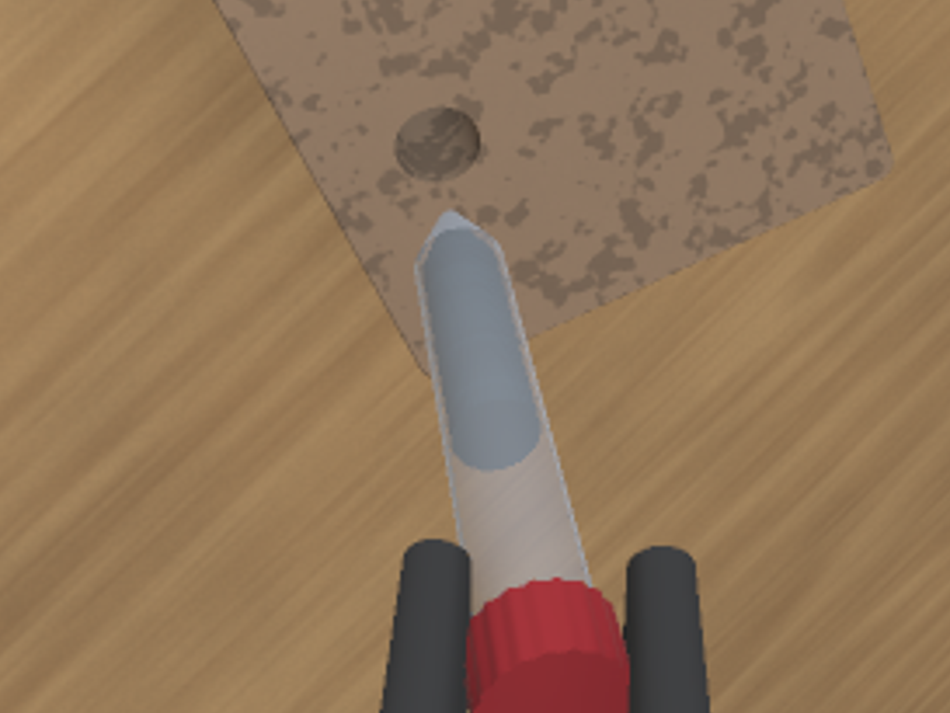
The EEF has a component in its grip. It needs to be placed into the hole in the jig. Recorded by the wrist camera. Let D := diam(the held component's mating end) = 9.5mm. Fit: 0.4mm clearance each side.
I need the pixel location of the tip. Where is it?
(449, 219)

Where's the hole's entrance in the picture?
(437, 145)

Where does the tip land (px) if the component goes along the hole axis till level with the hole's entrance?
(438, 170)

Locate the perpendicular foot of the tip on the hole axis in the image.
(449, 193)

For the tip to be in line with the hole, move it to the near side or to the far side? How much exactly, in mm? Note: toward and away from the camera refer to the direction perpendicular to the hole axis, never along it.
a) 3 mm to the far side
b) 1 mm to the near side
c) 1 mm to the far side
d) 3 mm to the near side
d

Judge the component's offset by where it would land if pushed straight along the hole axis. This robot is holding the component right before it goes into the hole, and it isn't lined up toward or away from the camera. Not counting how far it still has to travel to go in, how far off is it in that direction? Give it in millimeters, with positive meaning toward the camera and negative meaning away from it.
-3 mm

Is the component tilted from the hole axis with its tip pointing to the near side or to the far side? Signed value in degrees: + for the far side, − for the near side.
-1
